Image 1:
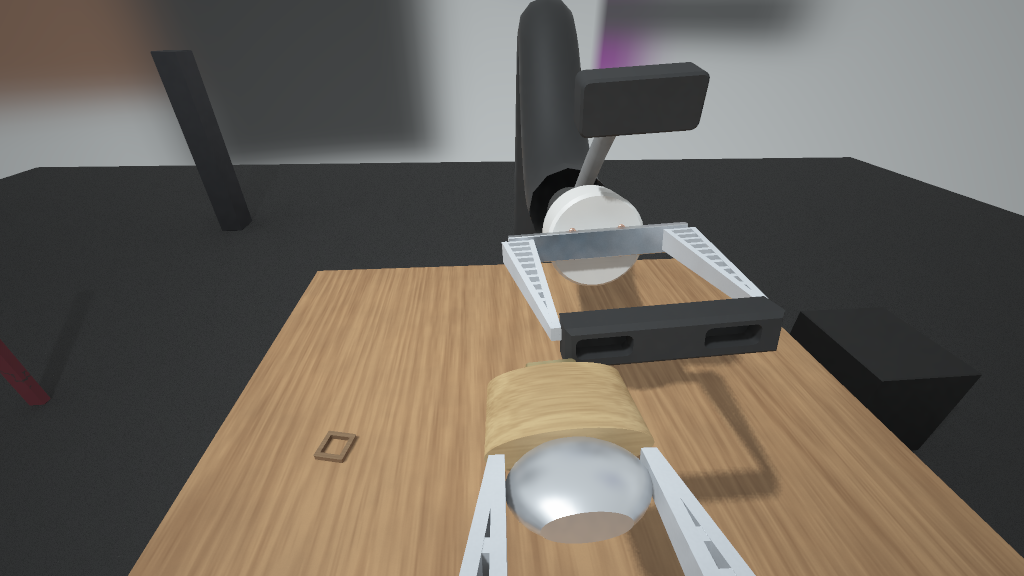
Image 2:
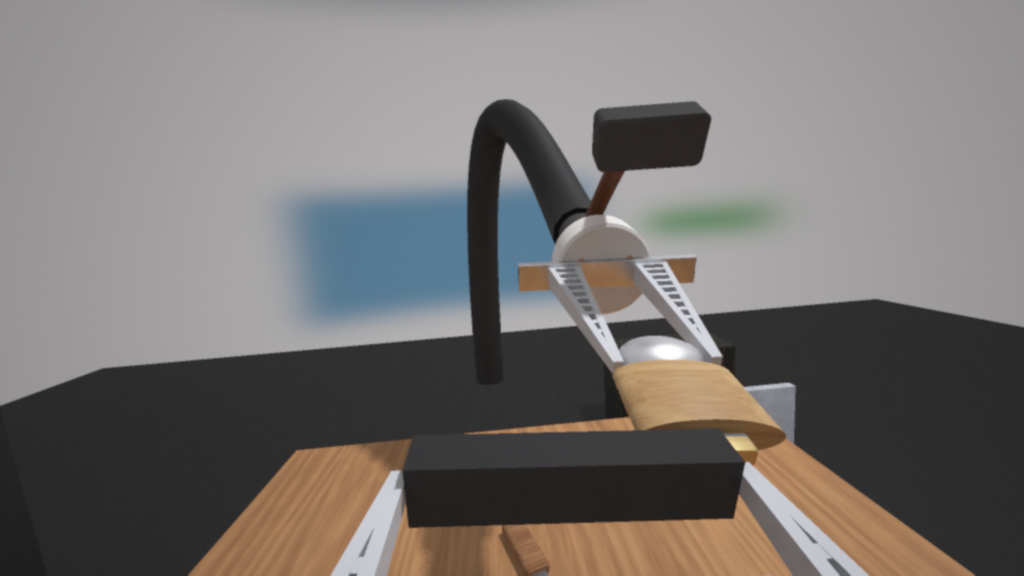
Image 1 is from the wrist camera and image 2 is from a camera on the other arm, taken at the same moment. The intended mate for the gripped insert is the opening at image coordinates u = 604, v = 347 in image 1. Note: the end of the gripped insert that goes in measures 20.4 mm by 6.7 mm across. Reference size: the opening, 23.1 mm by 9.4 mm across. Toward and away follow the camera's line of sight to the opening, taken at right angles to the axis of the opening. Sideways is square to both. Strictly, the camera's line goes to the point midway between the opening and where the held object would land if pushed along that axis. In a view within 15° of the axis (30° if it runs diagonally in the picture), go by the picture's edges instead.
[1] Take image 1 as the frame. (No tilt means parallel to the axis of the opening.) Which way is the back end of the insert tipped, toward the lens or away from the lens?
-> Toward the lens
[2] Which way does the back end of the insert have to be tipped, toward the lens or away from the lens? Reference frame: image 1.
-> Away from the lens
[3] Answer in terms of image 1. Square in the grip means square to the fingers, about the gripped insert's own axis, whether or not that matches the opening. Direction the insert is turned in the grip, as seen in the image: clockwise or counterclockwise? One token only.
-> counterclockwise
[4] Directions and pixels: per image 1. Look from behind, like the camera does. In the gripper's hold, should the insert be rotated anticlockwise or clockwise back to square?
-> It should be rotated clockwise by 3.9 degrees.
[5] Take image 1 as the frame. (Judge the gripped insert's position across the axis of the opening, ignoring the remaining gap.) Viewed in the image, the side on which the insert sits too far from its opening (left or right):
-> Left
